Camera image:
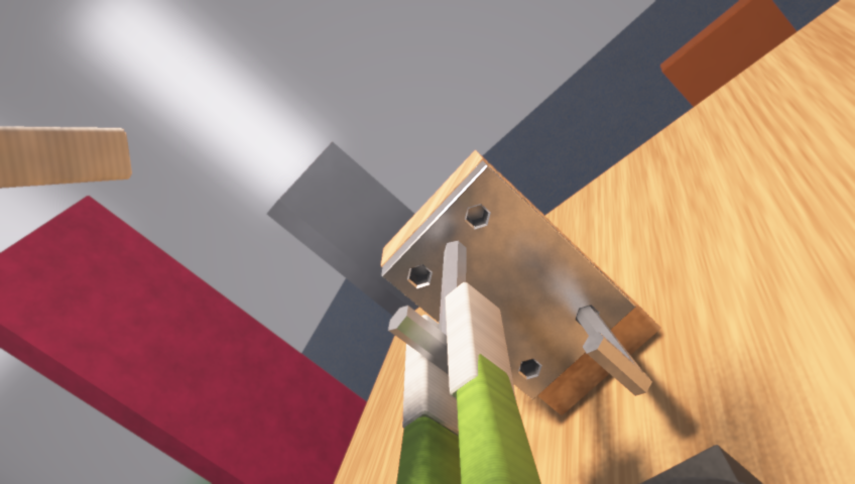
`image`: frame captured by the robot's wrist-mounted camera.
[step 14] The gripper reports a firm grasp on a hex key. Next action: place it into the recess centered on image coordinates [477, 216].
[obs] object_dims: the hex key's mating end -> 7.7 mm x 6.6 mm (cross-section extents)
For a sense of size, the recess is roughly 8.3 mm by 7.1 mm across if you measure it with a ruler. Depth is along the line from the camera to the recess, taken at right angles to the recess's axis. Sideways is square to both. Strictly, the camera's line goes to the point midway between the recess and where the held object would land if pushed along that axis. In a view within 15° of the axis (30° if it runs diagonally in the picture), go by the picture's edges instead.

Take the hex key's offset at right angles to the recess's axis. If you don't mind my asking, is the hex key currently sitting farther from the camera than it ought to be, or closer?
farther
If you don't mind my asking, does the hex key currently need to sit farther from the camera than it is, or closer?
closer
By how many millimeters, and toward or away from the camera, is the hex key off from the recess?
5.1 mm away from the camera.
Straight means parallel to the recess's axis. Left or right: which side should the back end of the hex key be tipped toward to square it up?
Right
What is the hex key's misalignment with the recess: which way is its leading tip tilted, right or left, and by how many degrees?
Right, 10 degrees
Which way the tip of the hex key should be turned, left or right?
It should be turned to the left.
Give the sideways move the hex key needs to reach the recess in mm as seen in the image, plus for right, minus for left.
+11.0 mm
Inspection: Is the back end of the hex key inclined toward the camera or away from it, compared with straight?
The back end is inclined 11° away from the camera.
